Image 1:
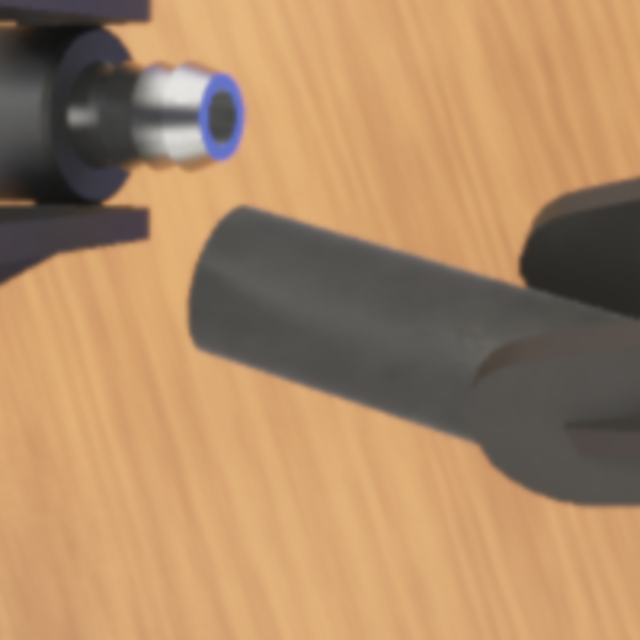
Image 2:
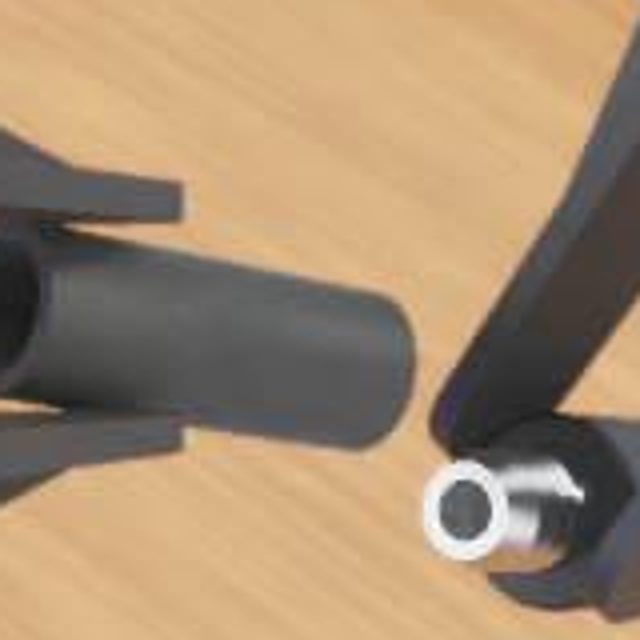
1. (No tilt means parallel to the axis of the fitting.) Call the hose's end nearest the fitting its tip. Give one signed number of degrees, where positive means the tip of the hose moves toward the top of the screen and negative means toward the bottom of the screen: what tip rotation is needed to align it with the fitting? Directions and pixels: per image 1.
-13
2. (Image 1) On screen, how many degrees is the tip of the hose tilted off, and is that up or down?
13°, up
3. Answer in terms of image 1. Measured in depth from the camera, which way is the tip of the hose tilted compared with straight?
Toward the camera
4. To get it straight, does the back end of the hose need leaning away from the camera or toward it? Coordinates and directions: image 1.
Toward the camera
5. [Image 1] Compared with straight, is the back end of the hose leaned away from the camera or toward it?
Away from the camera
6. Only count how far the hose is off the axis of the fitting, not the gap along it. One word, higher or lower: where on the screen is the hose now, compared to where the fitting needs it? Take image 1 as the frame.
lower
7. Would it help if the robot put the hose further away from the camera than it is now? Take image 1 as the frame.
Yes
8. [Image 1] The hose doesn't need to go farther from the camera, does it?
Yes, it does.
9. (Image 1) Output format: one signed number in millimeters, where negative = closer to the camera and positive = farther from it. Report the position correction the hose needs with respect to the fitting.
1.8
